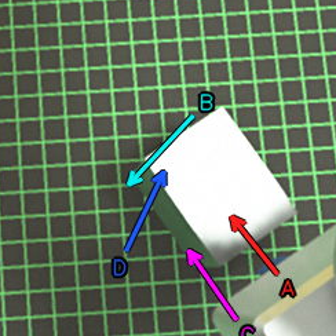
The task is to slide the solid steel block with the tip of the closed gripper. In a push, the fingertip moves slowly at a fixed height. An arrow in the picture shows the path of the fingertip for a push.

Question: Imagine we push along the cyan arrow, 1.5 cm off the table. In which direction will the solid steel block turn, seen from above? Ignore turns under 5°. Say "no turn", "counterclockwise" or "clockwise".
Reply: counterclockwise
